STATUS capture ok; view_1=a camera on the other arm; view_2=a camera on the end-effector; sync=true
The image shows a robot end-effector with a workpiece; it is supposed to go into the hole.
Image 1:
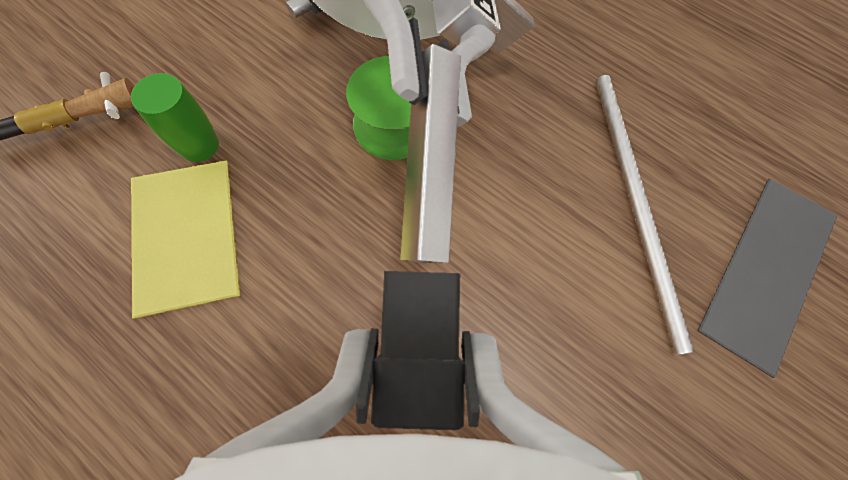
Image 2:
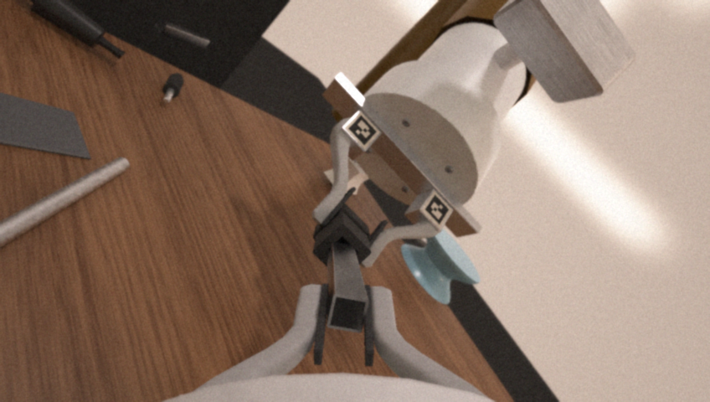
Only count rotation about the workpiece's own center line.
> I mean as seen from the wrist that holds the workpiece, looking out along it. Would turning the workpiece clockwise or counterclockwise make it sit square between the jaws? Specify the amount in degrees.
10° counterclockwise

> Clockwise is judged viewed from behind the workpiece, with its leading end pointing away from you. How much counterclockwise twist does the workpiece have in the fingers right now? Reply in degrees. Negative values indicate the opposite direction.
-10

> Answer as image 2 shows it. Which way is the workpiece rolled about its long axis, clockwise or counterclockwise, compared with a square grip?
clockwise

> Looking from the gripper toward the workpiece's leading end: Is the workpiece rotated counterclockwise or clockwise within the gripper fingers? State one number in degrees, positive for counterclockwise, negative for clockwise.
-10
